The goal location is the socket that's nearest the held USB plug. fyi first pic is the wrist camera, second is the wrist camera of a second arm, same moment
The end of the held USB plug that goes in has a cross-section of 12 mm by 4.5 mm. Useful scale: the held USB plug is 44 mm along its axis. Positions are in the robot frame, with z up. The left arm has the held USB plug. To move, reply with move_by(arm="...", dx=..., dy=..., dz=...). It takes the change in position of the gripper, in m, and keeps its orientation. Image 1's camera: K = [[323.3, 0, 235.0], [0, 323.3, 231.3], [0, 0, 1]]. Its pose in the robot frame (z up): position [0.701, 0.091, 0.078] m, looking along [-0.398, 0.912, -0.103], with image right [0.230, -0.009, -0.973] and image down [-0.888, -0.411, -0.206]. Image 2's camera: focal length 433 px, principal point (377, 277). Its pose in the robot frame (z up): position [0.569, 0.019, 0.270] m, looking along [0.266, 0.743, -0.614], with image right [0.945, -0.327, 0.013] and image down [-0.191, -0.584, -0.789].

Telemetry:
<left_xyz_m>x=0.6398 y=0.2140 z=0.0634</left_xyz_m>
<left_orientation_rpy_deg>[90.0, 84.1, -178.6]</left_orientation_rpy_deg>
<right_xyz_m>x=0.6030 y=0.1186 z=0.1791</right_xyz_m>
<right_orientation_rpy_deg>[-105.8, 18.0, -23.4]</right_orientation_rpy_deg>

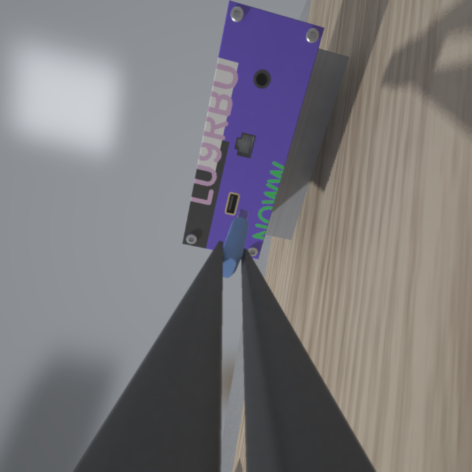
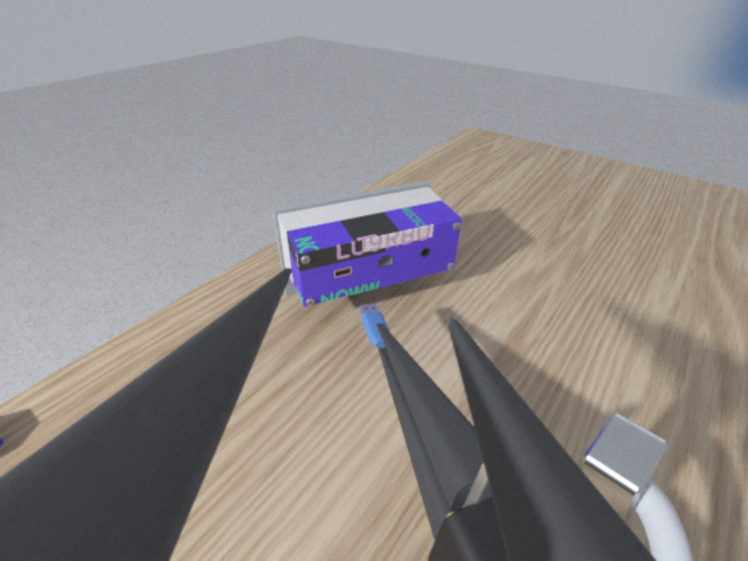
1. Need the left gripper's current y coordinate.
0.2140

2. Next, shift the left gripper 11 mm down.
move_by(arm="left", dx=0.0000, dy=0.0000, dz=-0.0110)
